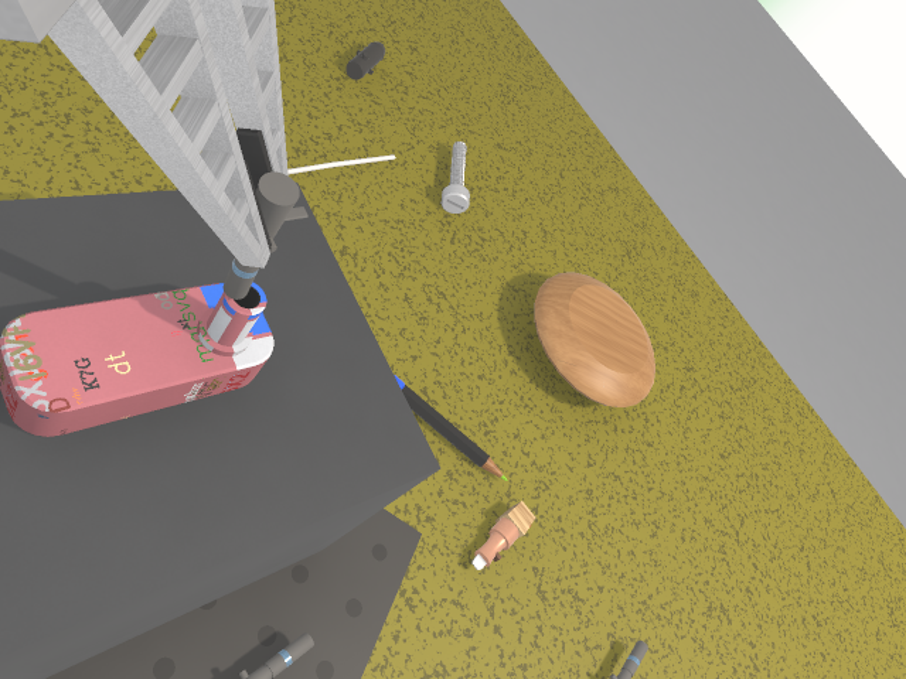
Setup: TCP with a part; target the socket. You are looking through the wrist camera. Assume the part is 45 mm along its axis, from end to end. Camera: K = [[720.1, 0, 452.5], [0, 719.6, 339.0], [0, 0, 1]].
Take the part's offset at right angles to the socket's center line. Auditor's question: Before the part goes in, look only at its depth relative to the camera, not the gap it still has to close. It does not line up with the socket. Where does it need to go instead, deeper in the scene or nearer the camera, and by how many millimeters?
Deeper in the scene, 1.2 mm

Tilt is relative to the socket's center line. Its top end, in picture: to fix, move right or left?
right

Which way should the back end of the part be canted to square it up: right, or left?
It should be canted right.

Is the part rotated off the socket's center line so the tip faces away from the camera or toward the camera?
away

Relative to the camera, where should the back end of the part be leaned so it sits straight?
Away from the camera

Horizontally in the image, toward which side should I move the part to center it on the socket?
The right.

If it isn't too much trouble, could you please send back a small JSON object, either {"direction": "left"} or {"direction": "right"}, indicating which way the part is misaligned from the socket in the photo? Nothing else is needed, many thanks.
{"direction": "left"}

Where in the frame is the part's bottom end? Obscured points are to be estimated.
x=235, y=289

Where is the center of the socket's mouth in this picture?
x=246, y=296

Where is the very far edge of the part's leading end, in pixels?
x=240, y=280

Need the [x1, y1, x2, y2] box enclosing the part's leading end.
[222, 279, 247, 300]

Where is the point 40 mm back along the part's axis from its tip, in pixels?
x=273, y=201

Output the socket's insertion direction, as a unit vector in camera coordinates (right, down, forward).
[-0.52, 0.48, 0.71]

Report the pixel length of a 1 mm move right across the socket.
3.8

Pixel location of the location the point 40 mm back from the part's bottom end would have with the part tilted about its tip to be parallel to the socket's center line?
x=287, y=198

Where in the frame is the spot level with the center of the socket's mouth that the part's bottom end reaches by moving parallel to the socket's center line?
x=233, y=293
